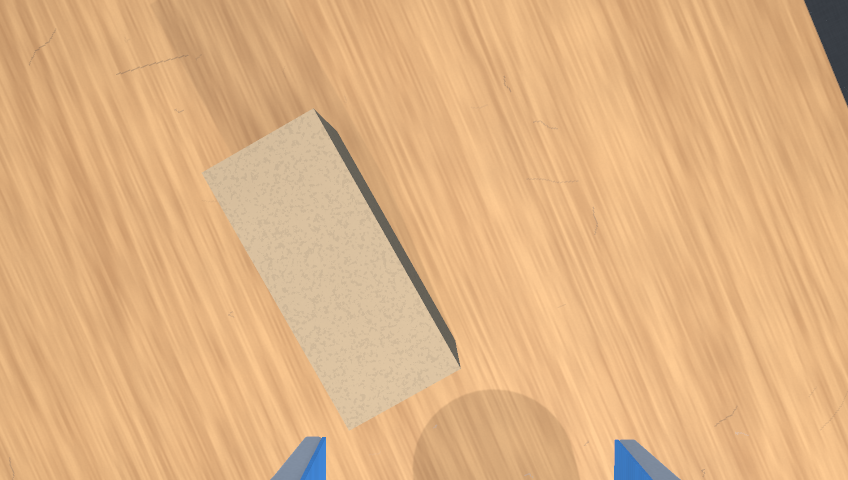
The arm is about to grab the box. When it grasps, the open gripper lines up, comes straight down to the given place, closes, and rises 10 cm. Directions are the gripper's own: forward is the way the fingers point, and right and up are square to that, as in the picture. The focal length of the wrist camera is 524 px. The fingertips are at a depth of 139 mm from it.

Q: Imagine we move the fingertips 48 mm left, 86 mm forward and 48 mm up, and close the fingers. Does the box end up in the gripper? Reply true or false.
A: true
